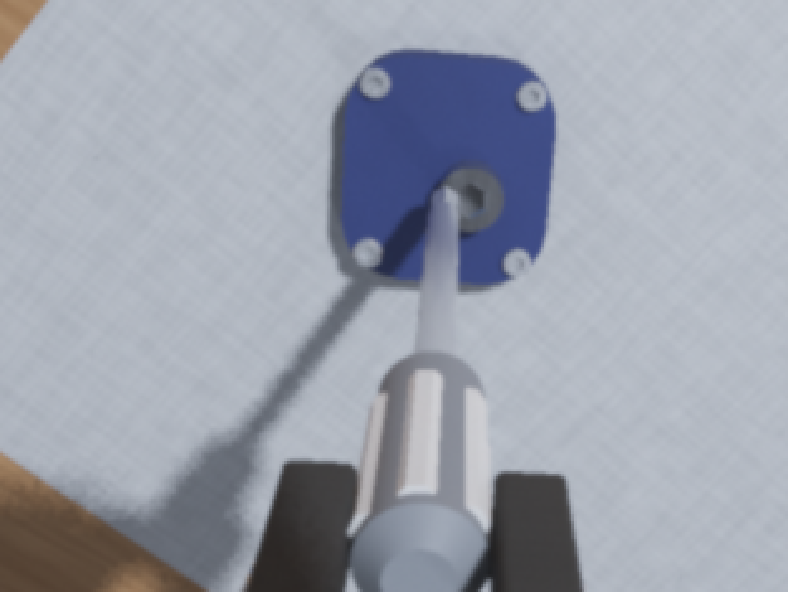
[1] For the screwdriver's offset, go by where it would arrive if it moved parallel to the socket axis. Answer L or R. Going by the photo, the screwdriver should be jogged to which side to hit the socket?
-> R
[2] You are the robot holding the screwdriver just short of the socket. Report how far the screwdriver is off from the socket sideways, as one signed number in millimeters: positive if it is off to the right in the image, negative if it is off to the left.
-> -4.9 mm
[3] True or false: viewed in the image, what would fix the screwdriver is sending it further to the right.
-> True
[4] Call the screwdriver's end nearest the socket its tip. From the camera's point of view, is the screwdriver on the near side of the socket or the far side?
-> The near side.
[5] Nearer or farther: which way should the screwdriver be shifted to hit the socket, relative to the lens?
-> Farther
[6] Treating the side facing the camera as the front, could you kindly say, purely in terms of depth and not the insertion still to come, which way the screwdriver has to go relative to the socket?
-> Toward the back
